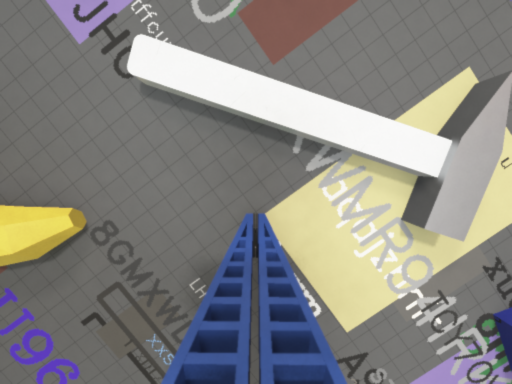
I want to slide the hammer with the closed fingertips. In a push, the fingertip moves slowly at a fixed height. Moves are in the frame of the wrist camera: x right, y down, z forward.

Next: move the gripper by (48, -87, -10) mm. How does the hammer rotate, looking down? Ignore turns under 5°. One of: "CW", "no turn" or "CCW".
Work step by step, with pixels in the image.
The push goes from (255, 227) to (351, 56).
In the image, it goes mostly up.
The center of mass is at (435, 164).
The push's line passes left of the center of mass.
Pushing up, left of the center of mass, turns it clockwise.
Answer: CW

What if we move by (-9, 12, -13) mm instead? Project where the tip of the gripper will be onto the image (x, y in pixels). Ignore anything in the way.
(237, 255)

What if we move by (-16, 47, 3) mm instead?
(225, 313)

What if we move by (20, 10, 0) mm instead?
(292, 246)

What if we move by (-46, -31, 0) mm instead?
(169, 170)
